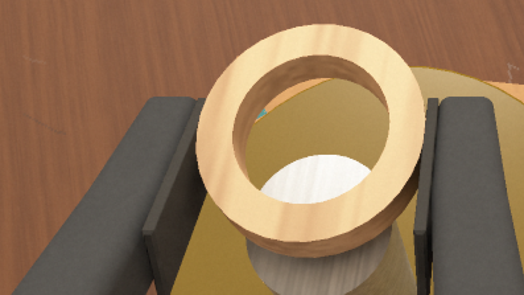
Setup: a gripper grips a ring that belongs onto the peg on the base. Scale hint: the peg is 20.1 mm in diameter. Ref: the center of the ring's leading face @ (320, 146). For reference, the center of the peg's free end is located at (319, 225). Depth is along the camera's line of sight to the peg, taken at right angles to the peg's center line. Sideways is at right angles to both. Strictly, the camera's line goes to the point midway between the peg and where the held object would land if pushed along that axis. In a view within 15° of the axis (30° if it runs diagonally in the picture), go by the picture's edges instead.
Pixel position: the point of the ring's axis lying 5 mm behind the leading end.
(314, 133)

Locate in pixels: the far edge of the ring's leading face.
(277, 61)

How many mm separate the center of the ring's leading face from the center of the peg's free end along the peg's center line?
3 mm

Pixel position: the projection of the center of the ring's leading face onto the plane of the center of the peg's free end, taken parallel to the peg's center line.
(323, 154)

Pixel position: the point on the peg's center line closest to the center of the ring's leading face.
(315, 218)

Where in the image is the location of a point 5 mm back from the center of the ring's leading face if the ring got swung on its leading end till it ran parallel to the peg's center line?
(314, 133)

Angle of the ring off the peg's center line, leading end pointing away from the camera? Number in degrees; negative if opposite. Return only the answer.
0

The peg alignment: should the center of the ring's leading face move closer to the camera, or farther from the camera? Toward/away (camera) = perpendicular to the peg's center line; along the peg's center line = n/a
Closer

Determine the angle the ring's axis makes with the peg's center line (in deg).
0°
